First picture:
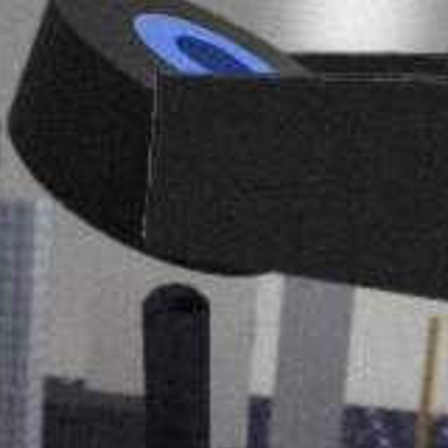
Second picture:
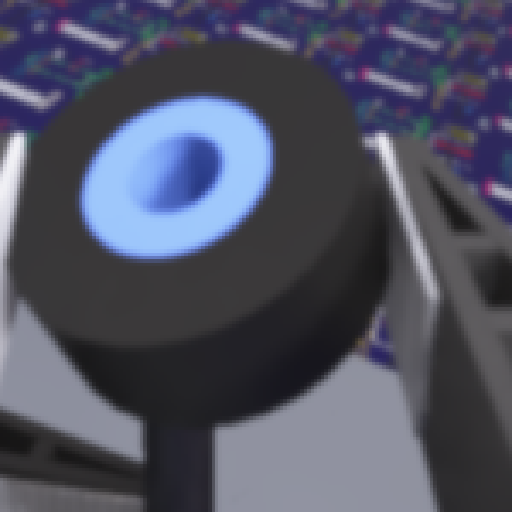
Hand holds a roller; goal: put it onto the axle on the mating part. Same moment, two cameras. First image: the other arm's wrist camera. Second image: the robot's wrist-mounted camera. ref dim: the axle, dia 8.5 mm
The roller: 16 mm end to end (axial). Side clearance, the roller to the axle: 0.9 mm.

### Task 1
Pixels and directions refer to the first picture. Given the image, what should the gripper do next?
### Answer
Swing the roller's tail end 25.5° to the left and 15.6° away from the viewer, pivoting on its leading end. Shift the roller 1.8 mm to the right and 4.7 mm toward the viewer. Then guide it straight on.
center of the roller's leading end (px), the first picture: (157, 179)
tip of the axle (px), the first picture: (175, 289)
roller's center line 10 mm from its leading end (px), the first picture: (192, 107)
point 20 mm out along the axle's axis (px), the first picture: (171, 123)
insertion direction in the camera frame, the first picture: [0.02, 0.93, 0.37]
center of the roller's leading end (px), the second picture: (222, 263)
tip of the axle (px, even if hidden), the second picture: (178, 368)
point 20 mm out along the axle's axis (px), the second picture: (177, 208)
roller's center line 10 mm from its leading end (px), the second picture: (194, 209)
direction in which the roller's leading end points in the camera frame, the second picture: [0.31, 0.74, 0.60]
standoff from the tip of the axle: 12.7 mm
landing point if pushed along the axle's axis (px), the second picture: (221, 362)
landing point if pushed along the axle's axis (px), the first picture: (160, 278)
